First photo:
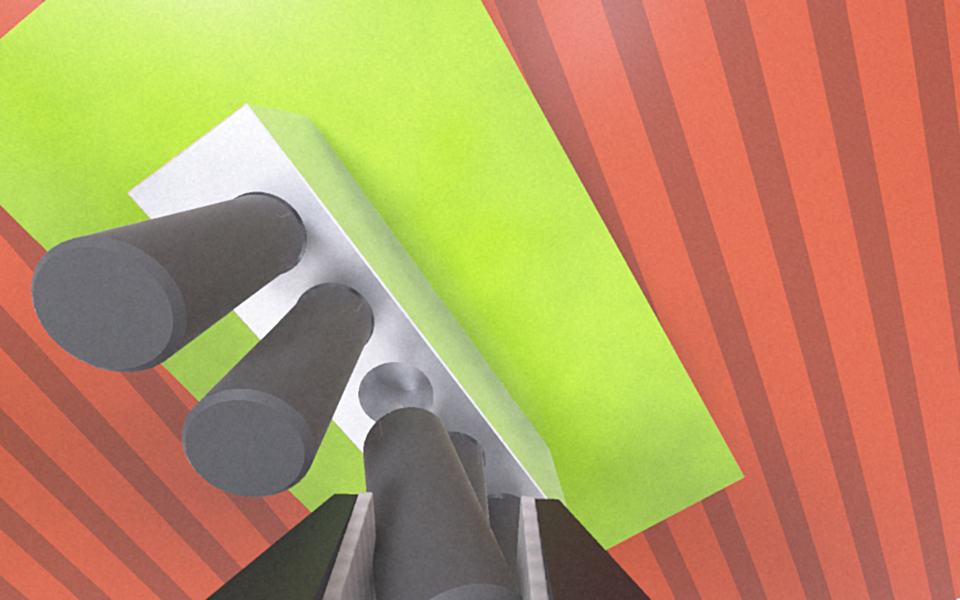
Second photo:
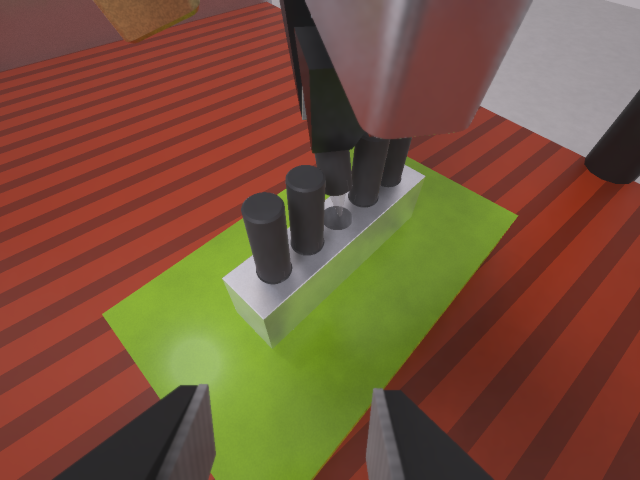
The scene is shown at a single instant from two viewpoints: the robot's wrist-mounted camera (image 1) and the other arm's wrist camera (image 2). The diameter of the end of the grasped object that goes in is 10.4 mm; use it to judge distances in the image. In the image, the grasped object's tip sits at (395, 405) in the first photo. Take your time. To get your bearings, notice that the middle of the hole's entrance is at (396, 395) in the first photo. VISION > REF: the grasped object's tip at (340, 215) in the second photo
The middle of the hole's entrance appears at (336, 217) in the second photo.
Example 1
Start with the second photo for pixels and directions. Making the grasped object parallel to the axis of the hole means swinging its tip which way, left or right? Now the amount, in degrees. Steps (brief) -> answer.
Tip at (340, 215)
30 mm back along its center line: (333, 167)
If it were straight, that would be at (343, 174)
The difference has a component of 10.6 px left
At about 2.03 px/mm, that's 10.6 / 2.03 = 5.2 mm
Its rear end leans asin(5.2 / 30) = 10° that way, so its tip points right
Answer: Left, 10°
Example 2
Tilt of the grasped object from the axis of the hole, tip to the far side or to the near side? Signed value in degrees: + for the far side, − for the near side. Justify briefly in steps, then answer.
If it were straight, the grasped object would be seen about 42° from end-on
It's seen about 54° from end-on
Its rear end leans 54 - 42 = 12° to the far side, so its tip points to the near side
Answer: -12
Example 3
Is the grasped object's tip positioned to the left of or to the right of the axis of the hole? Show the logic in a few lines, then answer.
Tip at (340, 215), hole at (336, 217)
Gap along the axis ≈ 1.6 mm
Pushed straight in, it lands at (339, 217)
Its miss has a component of 3.1 px right
Scale that way ≈ 1.78 px/mm
Offset = 3.1 / 1.78 = 1.7 mm
Answer: Right
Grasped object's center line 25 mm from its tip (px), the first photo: (411, 464)
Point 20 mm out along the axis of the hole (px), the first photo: (383, 448)
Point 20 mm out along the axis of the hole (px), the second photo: (338, 192)
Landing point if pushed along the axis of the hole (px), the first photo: (396, 402)
